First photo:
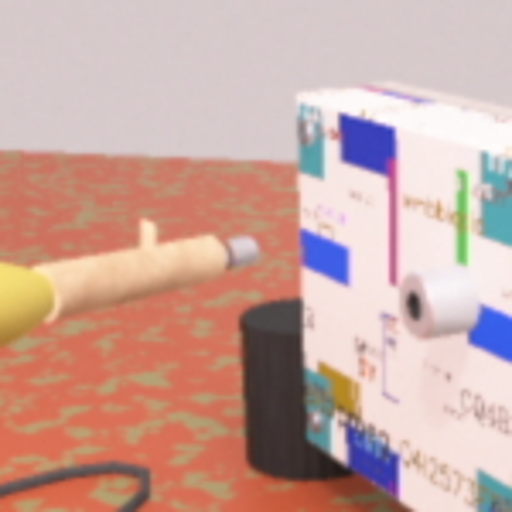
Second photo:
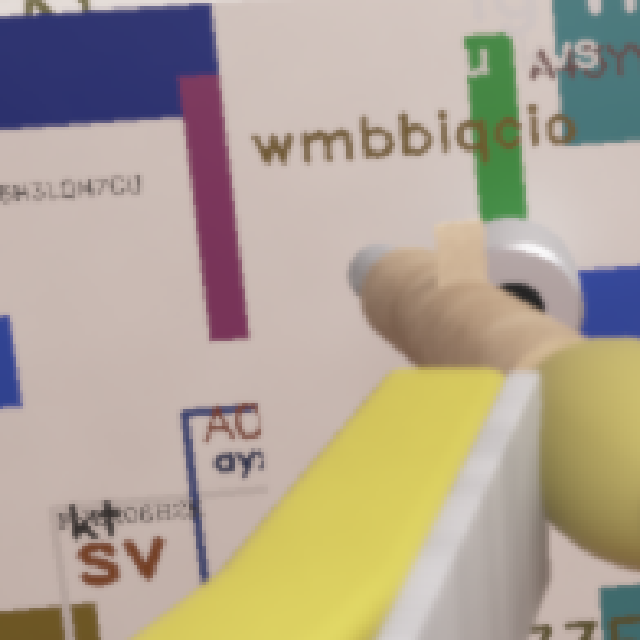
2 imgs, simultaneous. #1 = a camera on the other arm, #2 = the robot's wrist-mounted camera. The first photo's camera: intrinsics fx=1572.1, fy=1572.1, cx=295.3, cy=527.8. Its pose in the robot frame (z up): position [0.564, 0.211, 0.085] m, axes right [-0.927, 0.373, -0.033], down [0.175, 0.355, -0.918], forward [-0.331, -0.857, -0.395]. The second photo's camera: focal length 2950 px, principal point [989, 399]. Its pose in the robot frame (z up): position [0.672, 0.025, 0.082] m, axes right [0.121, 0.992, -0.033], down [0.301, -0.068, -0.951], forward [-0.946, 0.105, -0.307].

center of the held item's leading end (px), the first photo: [249, 250]
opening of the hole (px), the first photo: [414, 306]
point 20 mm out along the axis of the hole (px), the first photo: [287, 327]
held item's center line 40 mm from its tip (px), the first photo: [6, 302]
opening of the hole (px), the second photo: [514, 311]
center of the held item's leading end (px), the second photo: [377, 272]
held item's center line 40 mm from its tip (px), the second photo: [603, 429]
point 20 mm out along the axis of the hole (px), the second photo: [524, 394]
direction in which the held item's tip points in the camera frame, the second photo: [-0.46, -0.24, 0.85]
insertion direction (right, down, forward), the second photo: [-0.18, -0.30, 0.94]
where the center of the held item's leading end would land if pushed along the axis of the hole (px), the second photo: [380, 193]
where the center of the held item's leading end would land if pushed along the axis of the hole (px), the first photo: [385, 230]

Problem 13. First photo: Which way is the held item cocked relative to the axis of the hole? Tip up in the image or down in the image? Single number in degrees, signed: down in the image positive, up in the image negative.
-3

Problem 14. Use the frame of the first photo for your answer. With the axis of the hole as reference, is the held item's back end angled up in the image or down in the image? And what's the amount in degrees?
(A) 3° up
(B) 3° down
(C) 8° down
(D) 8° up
B

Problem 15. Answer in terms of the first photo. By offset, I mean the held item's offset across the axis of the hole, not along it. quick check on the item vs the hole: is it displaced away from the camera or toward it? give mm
away from the camera, 5.5 mm

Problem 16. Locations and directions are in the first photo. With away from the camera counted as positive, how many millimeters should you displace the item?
-5.5 mm

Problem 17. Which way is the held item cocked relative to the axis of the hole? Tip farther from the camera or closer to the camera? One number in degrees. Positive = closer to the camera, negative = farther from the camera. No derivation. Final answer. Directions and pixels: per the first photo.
-17
